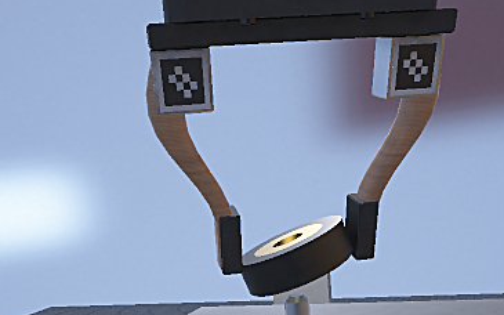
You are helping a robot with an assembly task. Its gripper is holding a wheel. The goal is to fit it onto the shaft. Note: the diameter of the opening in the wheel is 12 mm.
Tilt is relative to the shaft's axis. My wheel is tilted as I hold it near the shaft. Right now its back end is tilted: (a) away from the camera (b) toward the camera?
b
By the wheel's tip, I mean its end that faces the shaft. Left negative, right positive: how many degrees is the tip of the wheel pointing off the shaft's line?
17.0°
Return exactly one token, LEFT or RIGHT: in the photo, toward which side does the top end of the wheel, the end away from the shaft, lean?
LEFT
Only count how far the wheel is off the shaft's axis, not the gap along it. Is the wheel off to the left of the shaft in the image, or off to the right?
It's off to the right.
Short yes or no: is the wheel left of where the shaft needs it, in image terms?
No
